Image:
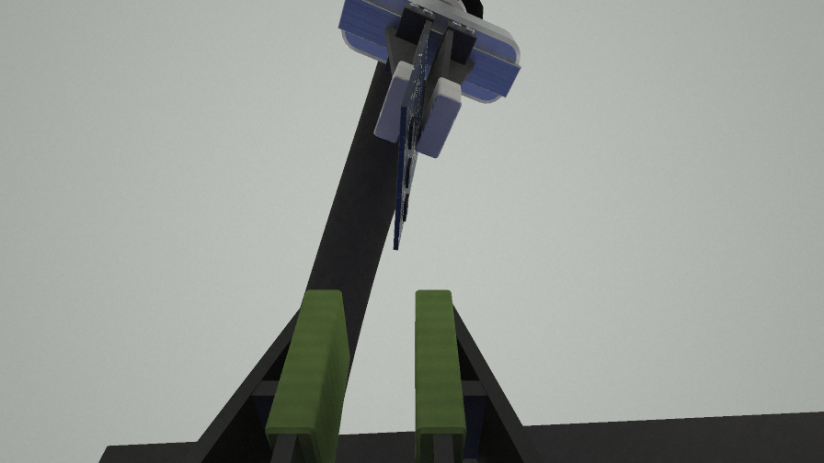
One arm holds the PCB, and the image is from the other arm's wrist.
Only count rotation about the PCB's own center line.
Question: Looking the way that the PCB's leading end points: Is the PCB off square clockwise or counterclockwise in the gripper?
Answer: Clockwise

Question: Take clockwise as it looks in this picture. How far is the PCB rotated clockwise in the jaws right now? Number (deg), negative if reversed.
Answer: -16

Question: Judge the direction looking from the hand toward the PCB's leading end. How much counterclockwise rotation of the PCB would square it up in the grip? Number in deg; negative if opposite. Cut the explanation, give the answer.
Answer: 16
